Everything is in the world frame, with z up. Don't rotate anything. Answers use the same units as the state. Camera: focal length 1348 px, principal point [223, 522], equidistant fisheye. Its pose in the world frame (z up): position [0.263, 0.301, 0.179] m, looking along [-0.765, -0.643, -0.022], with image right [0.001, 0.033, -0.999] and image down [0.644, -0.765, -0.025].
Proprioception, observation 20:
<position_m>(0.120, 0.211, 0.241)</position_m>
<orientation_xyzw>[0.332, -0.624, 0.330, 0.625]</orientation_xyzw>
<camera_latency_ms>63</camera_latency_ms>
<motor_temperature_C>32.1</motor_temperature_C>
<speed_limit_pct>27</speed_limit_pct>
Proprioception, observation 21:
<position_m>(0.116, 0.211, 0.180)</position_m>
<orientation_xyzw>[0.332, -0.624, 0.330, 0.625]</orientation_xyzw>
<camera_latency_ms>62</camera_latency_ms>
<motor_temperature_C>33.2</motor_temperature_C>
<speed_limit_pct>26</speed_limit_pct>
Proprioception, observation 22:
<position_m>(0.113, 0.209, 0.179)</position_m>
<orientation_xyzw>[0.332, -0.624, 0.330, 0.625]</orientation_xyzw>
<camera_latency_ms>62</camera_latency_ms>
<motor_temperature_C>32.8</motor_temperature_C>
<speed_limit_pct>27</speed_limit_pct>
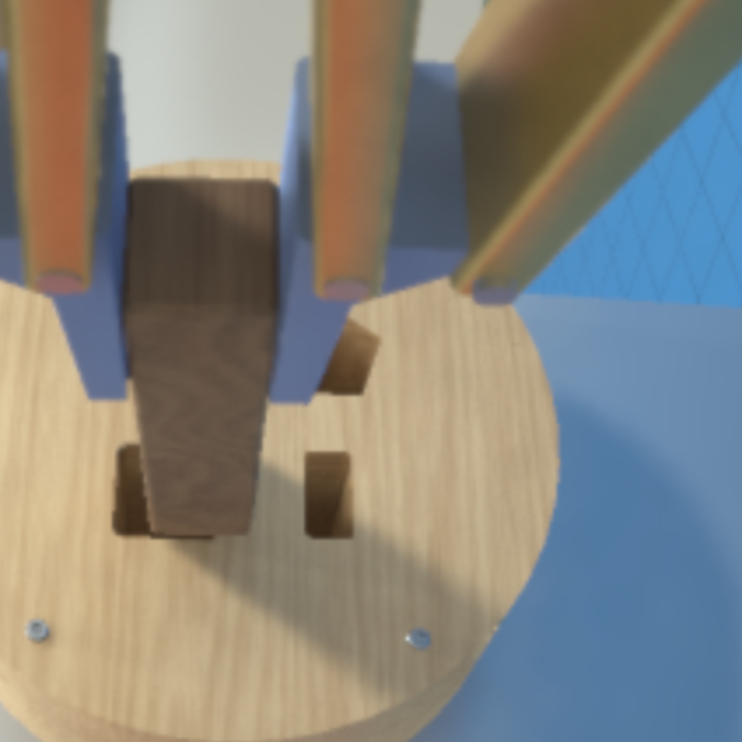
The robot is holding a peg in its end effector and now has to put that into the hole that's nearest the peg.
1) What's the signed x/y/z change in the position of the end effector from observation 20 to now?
(-0.007, -0.002, -0.062)
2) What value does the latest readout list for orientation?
[0.332, -0.624, 0.330, 0.625]
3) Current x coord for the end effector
0.113
